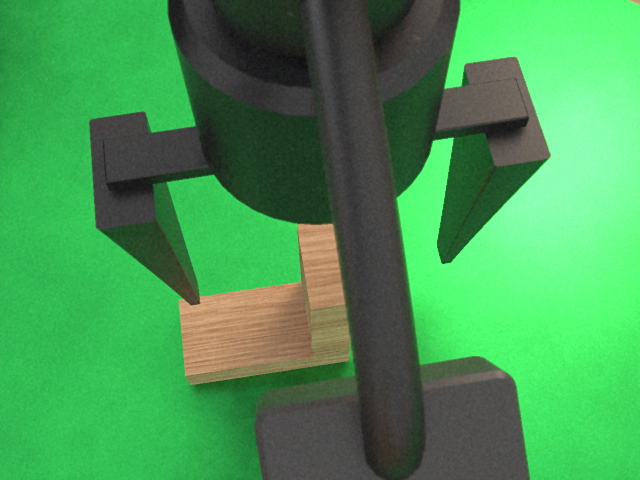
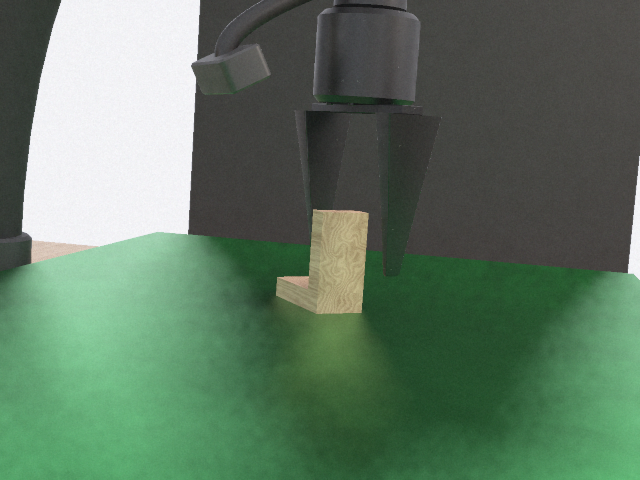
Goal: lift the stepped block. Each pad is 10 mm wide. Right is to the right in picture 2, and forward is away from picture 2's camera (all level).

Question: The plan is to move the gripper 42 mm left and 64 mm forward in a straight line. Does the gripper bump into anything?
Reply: Yes
